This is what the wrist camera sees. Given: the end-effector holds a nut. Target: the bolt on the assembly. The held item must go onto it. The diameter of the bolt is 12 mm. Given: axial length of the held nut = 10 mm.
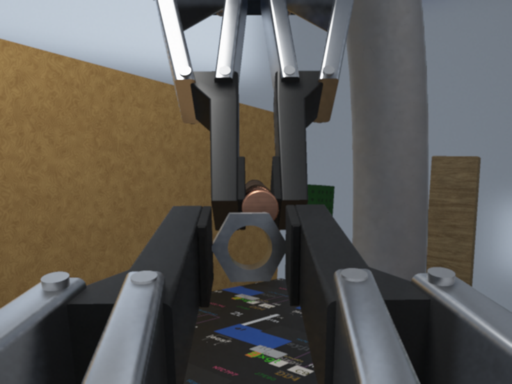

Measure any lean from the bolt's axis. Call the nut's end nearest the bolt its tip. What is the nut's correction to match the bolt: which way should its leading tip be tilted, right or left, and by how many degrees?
Right, 4 degrees
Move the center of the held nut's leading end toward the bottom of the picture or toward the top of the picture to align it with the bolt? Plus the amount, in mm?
up, 10.2 mm
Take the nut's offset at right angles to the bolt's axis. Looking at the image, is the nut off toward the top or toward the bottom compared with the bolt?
It's off toward the bottom of the image.
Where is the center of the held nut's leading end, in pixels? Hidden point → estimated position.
(247, 244)
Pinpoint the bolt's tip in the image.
(260, 208)
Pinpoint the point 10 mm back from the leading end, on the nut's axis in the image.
(250, 247)
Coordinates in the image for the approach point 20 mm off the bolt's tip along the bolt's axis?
(262, 214)
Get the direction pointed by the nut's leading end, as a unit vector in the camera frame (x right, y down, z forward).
[-0.08, 0.01, 1.00]
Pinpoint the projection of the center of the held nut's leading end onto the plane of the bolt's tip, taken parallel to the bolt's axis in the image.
(247, 240)
